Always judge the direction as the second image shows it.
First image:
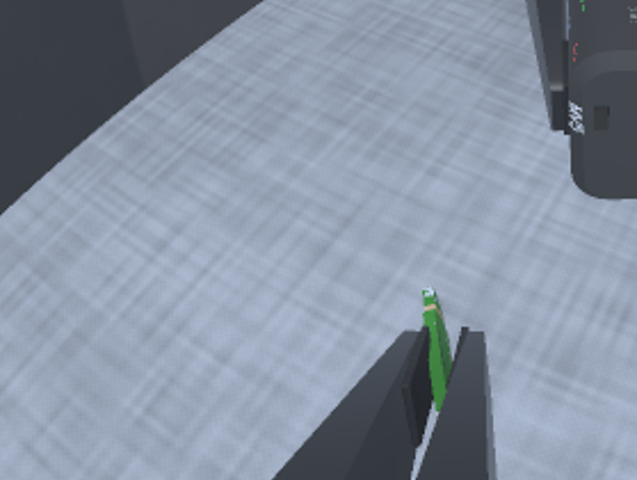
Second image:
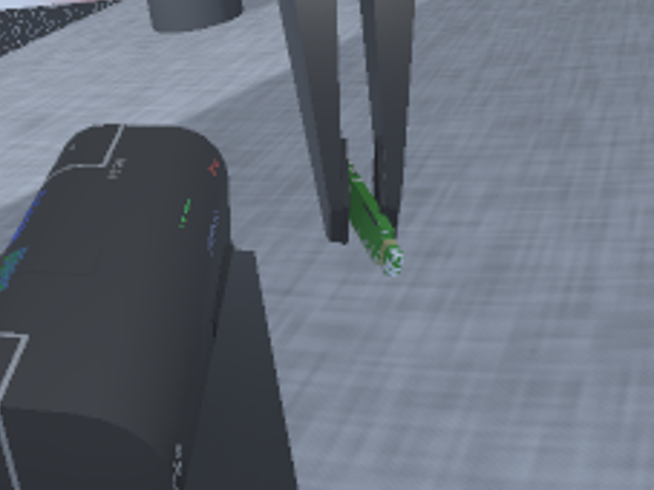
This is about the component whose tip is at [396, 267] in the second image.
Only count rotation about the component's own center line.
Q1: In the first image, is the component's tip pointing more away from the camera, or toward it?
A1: Away

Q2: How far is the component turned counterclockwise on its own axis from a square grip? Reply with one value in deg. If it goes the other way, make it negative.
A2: -10
